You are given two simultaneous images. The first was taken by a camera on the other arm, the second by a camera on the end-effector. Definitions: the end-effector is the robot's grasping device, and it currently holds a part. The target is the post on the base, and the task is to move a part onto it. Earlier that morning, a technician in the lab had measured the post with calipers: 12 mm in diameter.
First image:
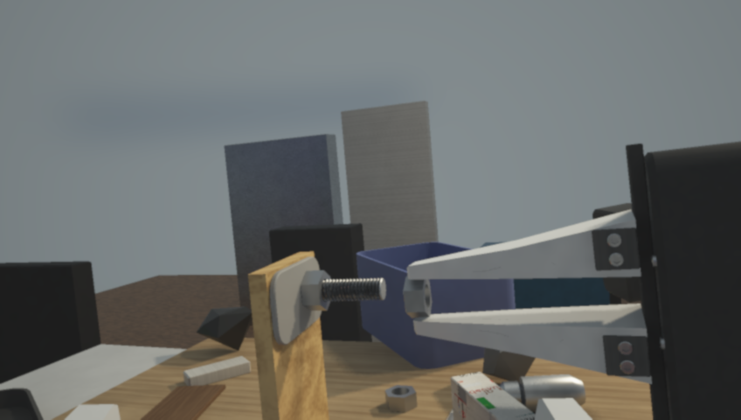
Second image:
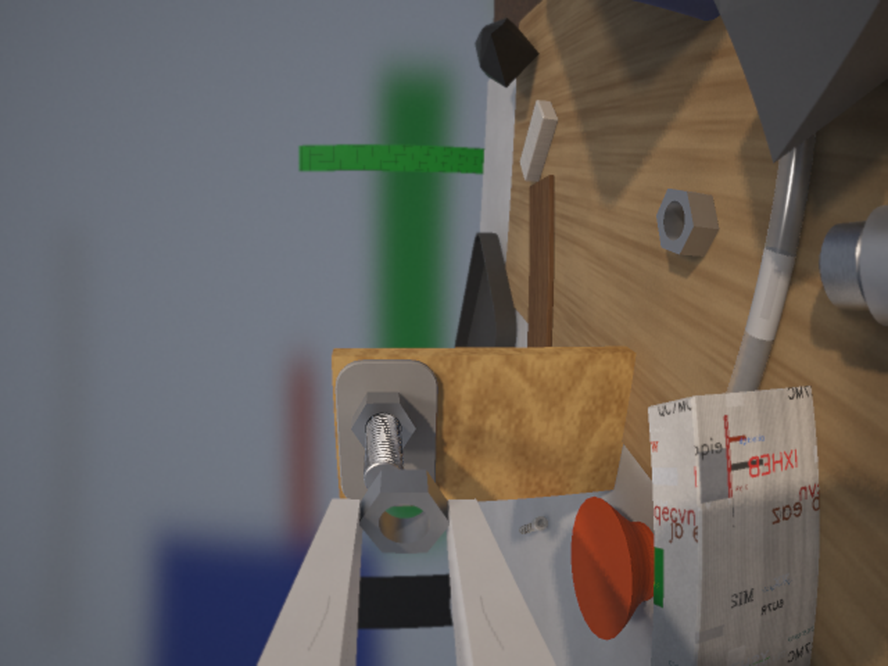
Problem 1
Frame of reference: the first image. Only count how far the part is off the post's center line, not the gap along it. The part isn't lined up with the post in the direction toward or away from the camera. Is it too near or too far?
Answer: Too far
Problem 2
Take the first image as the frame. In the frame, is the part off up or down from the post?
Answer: down
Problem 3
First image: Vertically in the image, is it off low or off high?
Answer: Low
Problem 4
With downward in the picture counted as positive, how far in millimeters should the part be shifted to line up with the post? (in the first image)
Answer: -4.5 mm
